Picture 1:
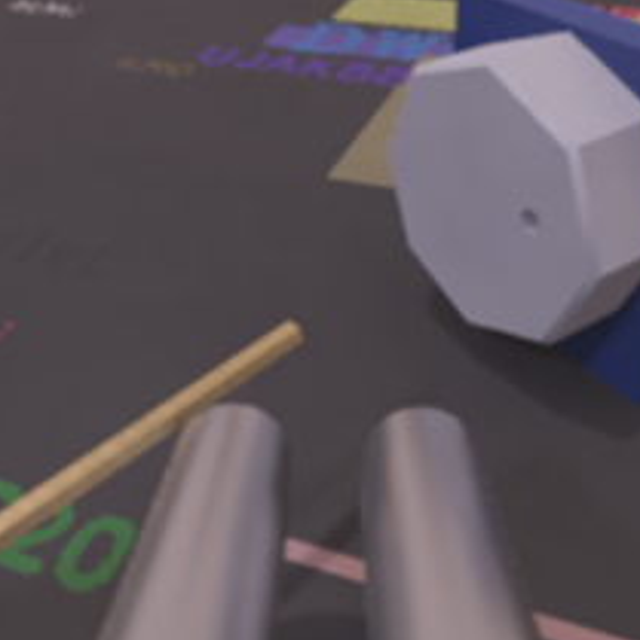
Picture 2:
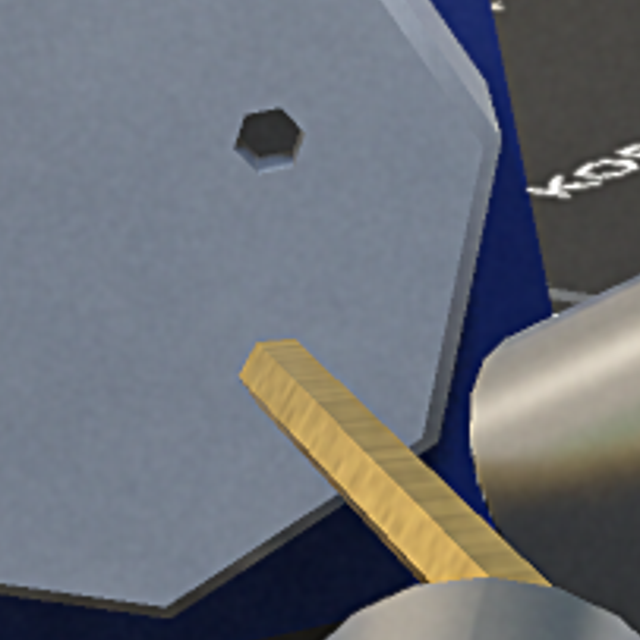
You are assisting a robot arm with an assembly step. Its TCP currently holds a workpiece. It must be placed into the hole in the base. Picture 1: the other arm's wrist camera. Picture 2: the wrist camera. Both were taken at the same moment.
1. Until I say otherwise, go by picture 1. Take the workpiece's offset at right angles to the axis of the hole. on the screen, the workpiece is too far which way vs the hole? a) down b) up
a
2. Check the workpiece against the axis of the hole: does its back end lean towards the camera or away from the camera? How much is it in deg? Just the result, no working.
Towards, 10°
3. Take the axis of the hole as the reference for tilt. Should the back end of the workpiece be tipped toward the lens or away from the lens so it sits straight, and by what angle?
Away from the lens, 10°
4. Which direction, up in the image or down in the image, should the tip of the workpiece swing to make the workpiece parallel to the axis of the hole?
Down
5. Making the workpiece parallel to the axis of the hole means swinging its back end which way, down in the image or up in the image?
Up
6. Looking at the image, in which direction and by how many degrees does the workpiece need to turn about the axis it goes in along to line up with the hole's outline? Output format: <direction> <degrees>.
counterclockwise 11
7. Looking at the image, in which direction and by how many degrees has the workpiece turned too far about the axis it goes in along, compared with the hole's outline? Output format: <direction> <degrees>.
clockwise 11
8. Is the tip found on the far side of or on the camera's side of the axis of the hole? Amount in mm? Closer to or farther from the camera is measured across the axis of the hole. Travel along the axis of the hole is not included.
Far side, 0.6 mm
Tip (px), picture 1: x=294, y=332
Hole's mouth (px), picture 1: x=530, y=221
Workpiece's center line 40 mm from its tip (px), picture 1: x=29, y=512
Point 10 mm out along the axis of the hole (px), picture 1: x=482, y=242
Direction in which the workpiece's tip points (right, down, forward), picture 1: [0.67, -0.43, 0.60]
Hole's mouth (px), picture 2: x=269, y=140
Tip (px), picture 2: x=275, y=371
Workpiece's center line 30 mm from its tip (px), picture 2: x=448, y=547
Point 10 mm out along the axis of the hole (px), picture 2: x=269, y=181
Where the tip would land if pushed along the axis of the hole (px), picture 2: x=275, y=156
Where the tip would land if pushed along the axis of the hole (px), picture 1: x=530, y=227
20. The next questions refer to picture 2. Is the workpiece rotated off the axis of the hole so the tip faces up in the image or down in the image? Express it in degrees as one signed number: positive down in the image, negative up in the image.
3
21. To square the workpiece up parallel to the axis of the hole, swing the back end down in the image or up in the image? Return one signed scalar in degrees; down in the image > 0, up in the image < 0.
3
